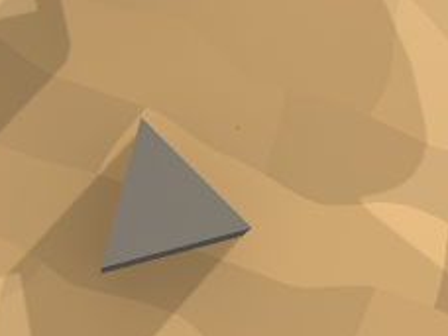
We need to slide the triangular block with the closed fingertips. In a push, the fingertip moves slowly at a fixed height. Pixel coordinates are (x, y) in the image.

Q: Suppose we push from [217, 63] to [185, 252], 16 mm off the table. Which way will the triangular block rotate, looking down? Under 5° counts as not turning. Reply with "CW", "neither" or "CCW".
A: CW
